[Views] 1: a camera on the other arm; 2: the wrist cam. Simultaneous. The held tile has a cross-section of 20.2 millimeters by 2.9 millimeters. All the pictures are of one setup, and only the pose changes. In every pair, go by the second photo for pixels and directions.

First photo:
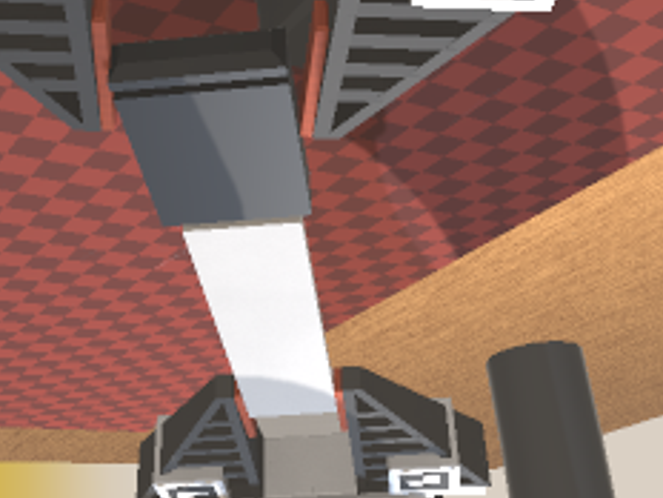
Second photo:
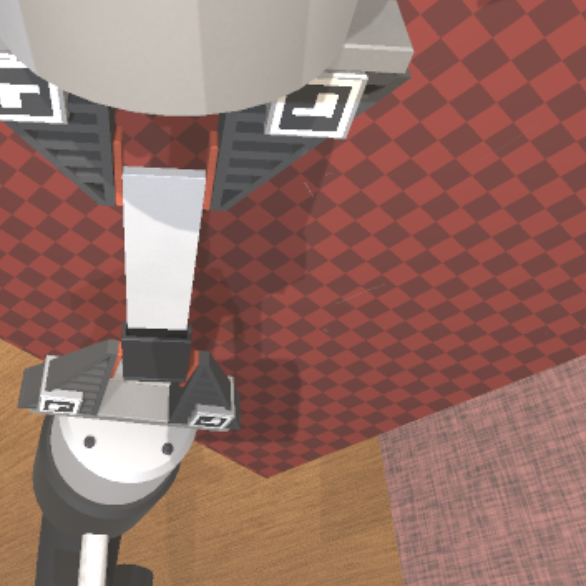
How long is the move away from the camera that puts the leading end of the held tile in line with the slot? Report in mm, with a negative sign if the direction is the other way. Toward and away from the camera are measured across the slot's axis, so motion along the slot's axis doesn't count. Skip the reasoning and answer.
0.0

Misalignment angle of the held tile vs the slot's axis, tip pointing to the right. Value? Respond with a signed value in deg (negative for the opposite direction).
0

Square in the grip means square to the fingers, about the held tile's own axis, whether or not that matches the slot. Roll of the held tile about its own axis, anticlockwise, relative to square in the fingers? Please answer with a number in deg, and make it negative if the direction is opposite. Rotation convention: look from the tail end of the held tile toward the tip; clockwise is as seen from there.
0

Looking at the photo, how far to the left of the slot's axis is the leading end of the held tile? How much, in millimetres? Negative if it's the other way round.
0.0

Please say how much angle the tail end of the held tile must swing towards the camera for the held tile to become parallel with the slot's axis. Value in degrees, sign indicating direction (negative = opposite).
0

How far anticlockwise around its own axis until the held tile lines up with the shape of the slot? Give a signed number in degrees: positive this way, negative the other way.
0

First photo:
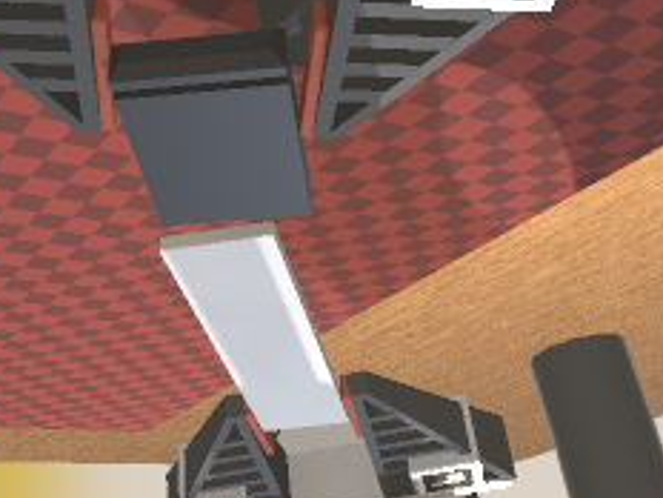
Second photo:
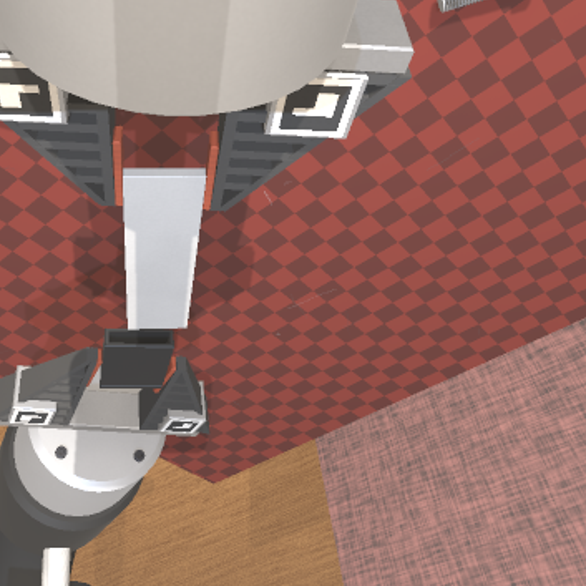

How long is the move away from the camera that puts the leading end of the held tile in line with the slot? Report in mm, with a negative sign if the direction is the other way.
-1.2

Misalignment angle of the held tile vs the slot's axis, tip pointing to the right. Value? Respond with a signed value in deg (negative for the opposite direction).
5

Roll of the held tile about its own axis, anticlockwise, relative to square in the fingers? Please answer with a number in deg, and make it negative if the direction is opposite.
4

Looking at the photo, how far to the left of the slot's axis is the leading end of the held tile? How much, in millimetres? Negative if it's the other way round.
-5.0

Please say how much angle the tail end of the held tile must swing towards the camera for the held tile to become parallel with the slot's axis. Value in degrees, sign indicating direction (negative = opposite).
-2

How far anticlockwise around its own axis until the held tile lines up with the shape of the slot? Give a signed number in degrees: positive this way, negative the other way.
1
